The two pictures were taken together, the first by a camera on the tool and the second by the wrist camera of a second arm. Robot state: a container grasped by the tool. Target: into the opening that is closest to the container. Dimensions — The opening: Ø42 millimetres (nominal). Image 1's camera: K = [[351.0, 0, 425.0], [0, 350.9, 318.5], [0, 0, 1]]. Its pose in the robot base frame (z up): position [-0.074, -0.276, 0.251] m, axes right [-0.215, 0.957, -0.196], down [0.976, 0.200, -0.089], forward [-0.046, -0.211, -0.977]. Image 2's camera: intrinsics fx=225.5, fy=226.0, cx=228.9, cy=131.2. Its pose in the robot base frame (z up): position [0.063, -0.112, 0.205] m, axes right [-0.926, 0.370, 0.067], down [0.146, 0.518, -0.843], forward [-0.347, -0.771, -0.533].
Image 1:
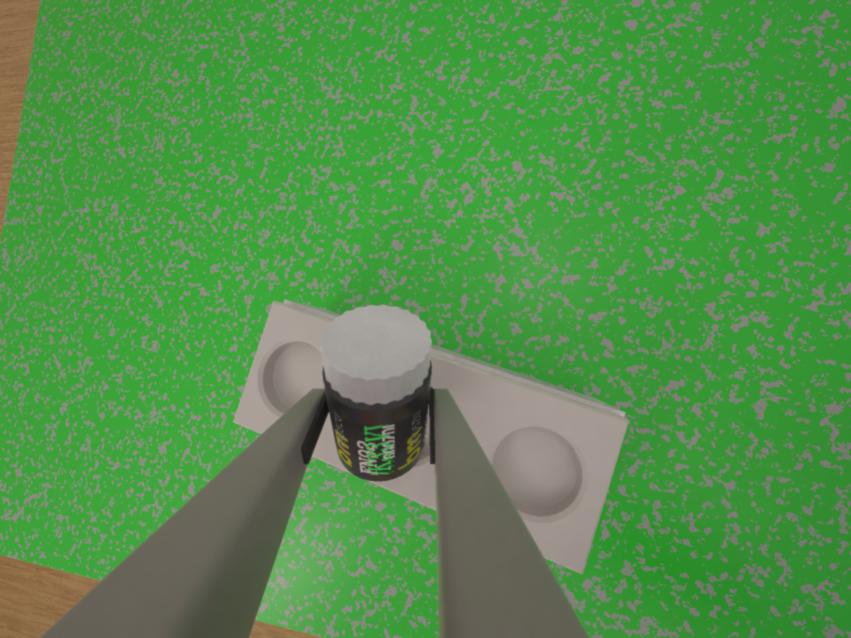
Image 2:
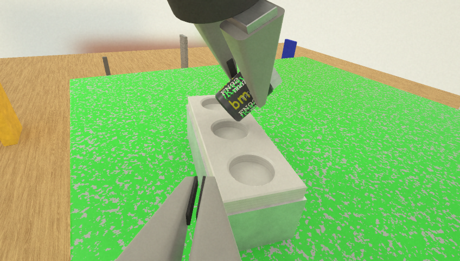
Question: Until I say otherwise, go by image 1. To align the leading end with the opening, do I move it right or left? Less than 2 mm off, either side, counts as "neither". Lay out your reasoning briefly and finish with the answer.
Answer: Leading end at [381, 440], opening at [405, 421]
Gap along the axis ≈ 23.1 mm
Pushed straight in, it lands at [395, 429]
Its miss has a component of 9.7 px left
Scale that way ≈ 1.86 px/mm
Offset = 9.7 / 1.86 = 5.2 mm
Answer: right
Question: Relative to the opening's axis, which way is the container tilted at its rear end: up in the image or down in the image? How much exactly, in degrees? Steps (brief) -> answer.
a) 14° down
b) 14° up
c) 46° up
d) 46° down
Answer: Leading end at [381, 440]
50 mm back along its center line: [378, 364]
If it were straight, that would be at [331, 479]
The difference has a component of 106.6 px up in the image
At about 2.98 px/mm, that's 106.6 / 2.98 = 35.8 mm
Its rear end leans asin(35.8 / 50) = 46° that way, so its leading end points down in the image
Answer: c
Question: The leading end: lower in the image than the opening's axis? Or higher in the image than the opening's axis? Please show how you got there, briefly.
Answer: Leading end at [381, 440], opening at [405, 421]
Gap along the axis ≈ 23.1 mm
Pushed straight in, it lands at [395, 429]
Its miss has a component of 8.3 px down in the image
Scale that way ≈ 1.97 px/mm
Offset = 8.3 / 1.97 = 4.2 mm
Answer: lower
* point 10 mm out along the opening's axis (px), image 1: [400, 425]
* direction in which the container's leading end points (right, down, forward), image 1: [-0.05, 0.78, 0.63]
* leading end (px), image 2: [226, 109]
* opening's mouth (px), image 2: [230, 128]
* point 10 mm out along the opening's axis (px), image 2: [231, 120]
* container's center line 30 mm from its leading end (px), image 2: [246, 90]
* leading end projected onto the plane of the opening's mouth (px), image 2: [225, 127]
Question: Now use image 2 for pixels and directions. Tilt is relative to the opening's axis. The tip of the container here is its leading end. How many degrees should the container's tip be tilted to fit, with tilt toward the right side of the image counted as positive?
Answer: 43°
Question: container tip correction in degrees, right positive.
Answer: 43
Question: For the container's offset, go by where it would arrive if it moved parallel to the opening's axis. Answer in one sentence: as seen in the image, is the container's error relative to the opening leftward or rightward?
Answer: Its error is leftward.
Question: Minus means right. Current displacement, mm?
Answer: 6.5 mm
